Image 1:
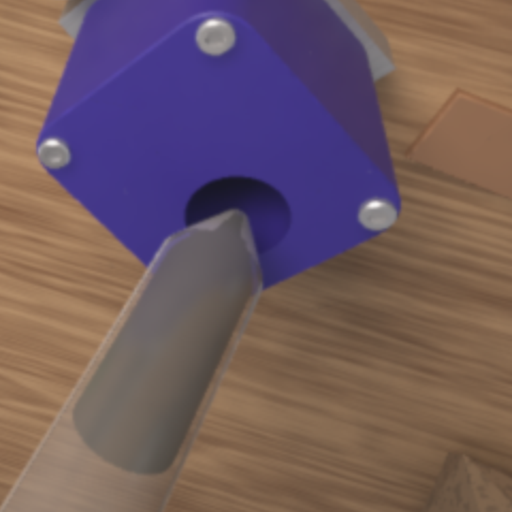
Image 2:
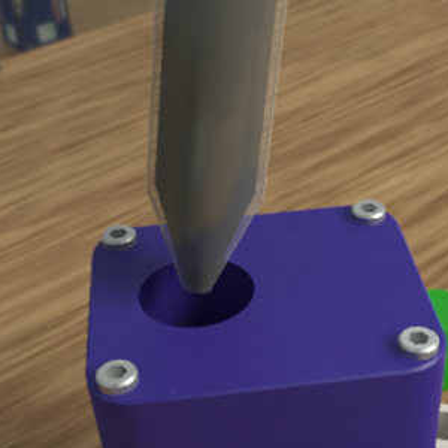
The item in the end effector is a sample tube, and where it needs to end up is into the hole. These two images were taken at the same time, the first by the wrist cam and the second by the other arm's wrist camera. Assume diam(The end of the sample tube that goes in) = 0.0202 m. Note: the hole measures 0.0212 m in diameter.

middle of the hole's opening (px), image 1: (236, 218)
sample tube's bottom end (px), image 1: (236, 220)
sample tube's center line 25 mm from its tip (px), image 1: (197, 293)
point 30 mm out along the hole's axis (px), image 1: (234, 318)
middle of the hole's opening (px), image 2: (196, 291)
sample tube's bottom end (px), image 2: (196, 287)
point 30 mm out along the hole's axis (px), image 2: (177, 140)
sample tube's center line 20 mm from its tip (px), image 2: (205, 180)
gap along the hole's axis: 0.8 mm
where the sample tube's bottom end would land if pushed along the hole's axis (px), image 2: (197, 291)
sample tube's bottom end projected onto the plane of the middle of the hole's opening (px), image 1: (236, 217)

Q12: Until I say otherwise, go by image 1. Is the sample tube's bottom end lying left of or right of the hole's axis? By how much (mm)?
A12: 0.0 mm

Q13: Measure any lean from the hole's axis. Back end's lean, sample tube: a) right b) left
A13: b

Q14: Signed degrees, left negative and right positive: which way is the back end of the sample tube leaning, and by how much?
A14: -15°
